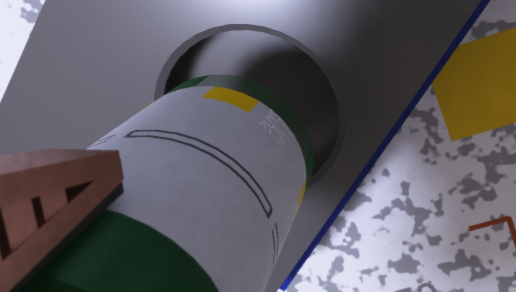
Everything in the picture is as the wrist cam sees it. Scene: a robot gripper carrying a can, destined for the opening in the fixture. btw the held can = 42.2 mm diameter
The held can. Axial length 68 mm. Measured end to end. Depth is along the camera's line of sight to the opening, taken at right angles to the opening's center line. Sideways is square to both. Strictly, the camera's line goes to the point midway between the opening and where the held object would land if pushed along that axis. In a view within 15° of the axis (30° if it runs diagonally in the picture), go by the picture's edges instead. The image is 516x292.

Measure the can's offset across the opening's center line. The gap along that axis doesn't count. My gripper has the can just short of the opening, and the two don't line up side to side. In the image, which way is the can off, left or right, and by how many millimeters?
Right, 2 mm
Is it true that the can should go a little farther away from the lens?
No
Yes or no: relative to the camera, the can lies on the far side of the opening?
Yes
